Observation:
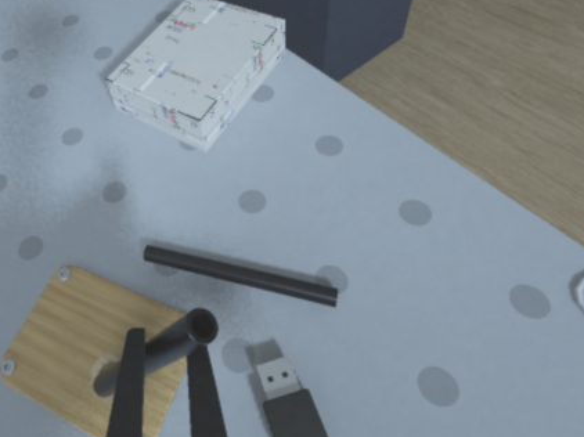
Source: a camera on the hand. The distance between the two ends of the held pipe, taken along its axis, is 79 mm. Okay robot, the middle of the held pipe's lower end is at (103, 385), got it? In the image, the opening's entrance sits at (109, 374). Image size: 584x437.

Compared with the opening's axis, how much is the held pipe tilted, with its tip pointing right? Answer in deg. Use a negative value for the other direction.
-31
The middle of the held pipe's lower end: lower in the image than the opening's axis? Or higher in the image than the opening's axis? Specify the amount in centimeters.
0.38 cm lower
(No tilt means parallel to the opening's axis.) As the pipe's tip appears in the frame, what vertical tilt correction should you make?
Tip tilted down
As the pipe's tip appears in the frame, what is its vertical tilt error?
Tip tilted up
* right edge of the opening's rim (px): (121, 374)
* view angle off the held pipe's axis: 16 degrees
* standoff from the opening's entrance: 0.37 cm
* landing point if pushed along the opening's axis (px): (106, 387)
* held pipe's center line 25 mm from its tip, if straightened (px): (79, 365)
